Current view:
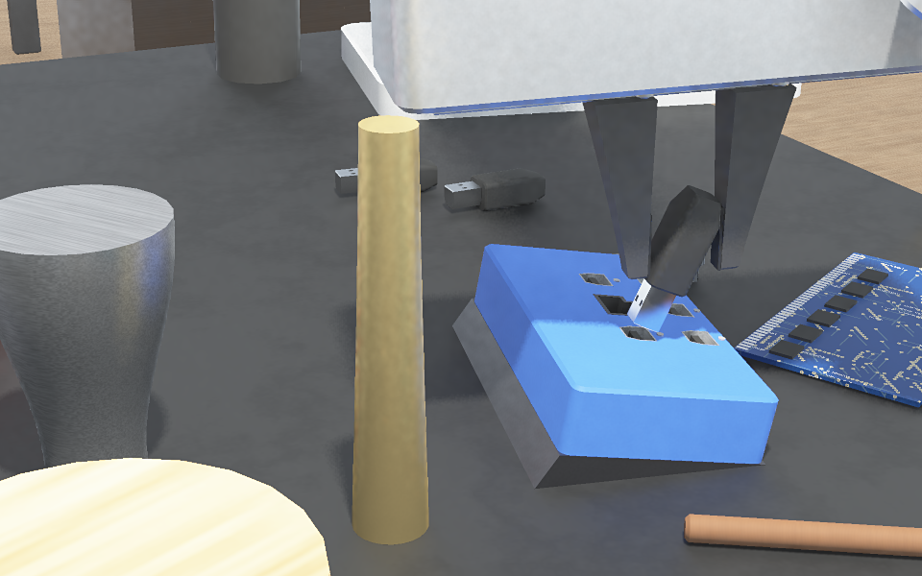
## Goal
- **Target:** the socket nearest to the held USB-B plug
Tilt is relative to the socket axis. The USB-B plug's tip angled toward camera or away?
toward
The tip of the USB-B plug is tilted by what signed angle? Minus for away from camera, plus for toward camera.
+6°
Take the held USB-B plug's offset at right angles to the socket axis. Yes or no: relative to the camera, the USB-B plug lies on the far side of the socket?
No
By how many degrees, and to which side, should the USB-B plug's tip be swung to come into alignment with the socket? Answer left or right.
12 degrees, right
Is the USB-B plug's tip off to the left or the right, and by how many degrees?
The left, 12°
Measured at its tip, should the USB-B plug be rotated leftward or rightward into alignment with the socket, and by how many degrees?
Rightward, 12°
